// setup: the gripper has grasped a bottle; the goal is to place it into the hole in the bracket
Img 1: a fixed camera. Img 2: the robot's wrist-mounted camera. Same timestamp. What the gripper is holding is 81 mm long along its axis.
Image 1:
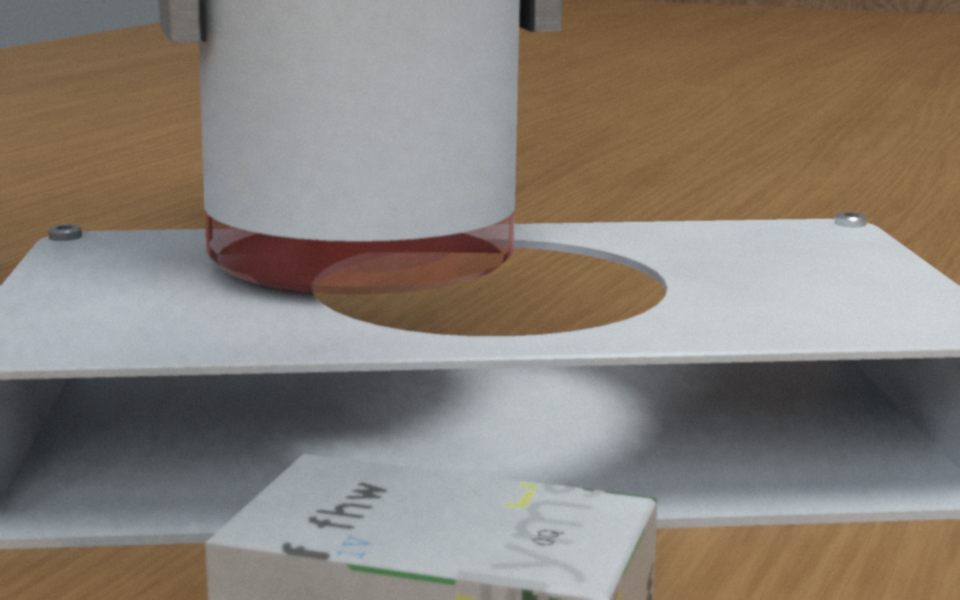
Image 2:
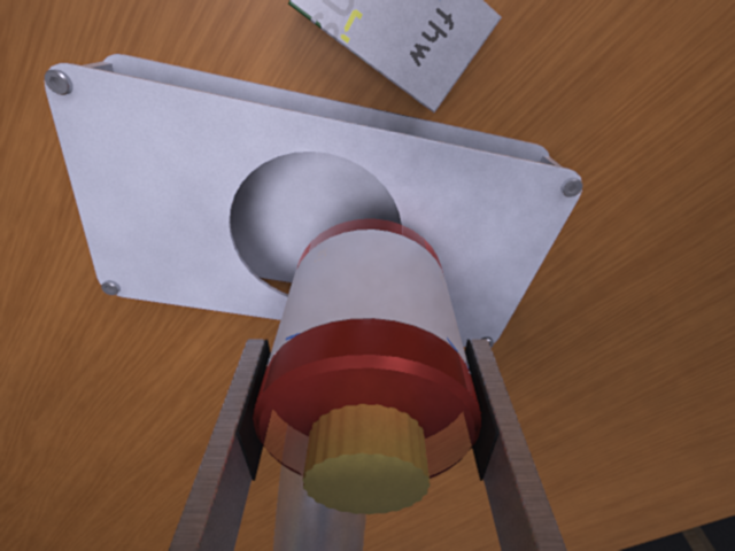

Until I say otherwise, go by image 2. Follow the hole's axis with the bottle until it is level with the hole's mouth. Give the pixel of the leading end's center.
(369, 278)

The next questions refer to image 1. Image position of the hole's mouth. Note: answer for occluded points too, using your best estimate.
(489, 282)

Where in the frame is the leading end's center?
(361, 255)

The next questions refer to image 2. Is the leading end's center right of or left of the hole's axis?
Right

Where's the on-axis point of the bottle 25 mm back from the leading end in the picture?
(368, 322)

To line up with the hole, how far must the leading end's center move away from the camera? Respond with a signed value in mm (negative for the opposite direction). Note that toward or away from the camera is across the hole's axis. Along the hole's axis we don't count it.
-17.4

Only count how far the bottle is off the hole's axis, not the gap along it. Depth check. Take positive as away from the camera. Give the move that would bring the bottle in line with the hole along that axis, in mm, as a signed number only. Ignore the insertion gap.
-17.4

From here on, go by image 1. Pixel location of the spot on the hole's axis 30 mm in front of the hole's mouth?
(490, 125)

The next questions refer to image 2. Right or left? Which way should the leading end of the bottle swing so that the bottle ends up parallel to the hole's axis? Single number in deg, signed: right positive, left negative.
-1

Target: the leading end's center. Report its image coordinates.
(369, 281)

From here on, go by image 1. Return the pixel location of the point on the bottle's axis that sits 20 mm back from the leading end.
(360, 155)

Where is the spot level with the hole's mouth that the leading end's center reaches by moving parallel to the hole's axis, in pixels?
(361, 263)

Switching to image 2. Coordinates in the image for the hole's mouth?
(316, 237)
